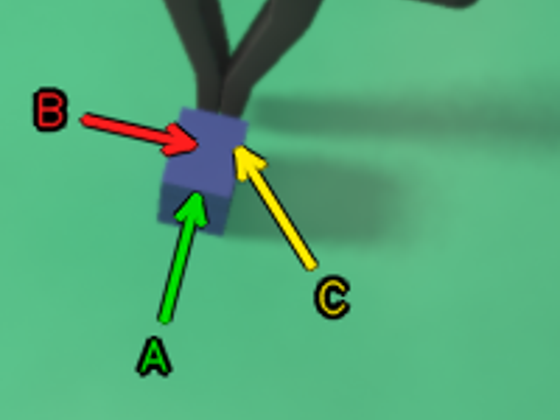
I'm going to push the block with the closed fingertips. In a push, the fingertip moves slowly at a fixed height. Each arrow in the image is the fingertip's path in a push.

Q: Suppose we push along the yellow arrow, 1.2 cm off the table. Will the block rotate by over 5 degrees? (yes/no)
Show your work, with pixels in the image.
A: The push goes from [311, 265] to [240, 151].
In the image, it goes mostly up.
The center of mass is at [202, 172].
The push's line passes right of the center of mass.
Pushing up, right of the center of mass, turns it counterclockwise.
Answer: yes
